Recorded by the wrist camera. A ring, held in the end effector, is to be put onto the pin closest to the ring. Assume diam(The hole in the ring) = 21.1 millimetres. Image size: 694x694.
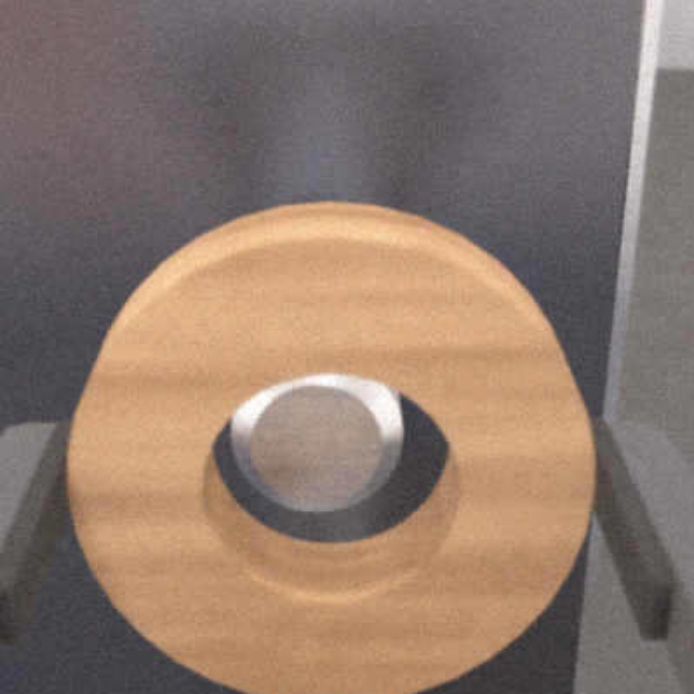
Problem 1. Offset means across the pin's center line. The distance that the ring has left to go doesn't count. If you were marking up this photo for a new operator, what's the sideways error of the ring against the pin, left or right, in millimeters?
Right, 1 mm
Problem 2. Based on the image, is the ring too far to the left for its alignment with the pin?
No
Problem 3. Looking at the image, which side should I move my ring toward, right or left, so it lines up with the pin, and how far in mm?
Left, 1 mm
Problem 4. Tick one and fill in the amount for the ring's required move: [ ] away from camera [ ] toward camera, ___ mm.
Away from camera, 5 mm
